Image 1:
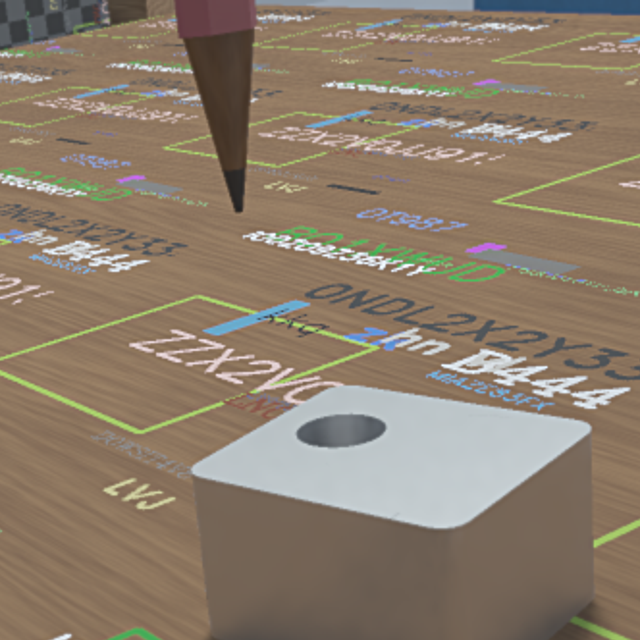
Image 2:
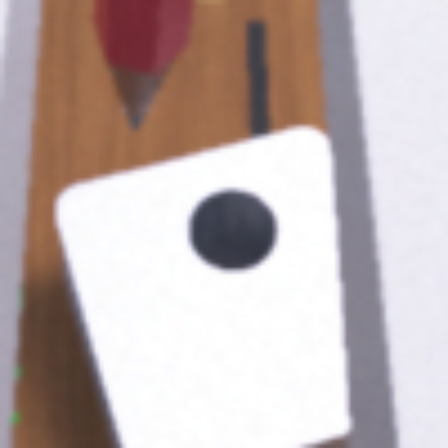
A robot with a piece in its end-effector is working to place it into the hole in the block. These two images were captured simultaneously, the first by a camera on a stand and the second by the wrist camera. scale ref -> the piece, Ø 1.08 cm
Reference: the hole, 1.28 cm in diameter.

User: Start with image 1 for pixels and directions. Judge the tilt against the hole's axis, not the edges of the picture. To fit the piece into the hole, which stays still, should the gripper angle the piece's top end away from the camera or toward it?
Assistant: Angle the top end 4 degrees toward the camera.
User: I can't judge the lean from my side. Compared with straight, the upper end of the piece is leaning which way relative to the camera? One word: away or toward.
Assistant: away
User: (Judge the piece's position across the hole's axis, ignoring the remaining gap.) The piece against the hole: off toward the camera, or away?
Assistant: toward the camera
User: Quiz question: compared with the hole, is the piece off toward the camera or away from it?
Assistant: Toward it
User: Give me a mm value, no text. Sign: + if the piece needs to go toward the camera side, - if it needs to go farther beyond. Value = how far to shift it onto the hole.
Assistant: -7.0
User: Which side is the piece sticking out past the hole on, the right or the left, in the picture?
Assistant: left
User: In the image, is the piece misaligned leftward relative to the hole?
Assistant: Yes
